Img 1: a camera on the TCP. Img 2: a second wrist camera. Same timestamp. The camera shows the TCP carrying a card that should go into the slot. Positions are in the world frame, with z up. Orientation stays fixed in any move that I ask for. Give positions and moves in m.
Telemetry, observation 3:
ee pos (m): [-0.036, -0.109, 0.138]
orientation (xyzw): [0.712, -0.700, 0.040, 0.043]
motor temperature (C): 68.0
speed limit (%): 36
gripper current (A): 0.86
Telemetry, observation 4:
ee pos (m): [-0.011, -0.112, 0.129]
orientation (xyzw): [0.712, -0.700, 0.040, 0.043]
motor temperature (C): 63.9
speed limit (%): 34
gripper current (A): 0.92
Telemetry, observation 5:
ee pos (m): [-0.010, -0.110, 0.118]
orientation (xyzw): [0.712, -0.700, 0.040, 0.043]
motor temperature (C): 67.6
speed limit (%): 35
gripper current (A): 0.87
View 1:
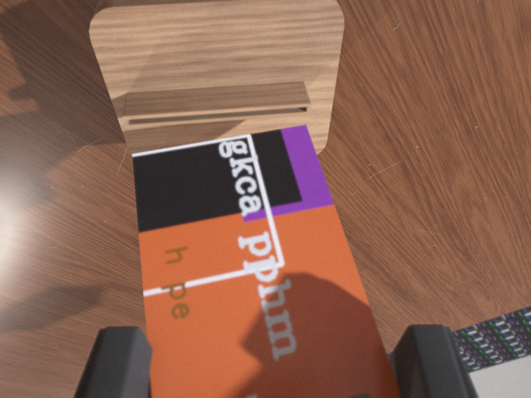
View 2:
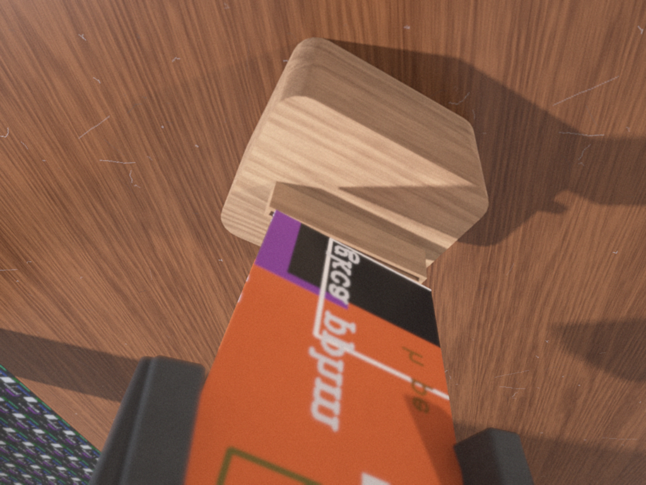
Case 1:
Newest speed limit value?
35%

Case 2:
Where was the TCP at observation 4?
[-0.011, -0.112, 0.129]

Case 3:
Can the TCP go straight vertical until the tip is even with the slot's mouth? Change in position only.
[0.000, 0.000, -0.005]

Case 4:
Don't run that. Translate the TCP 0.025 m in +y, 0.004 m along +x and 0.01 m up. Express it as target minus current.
[0.004, 0.025, 0.010]
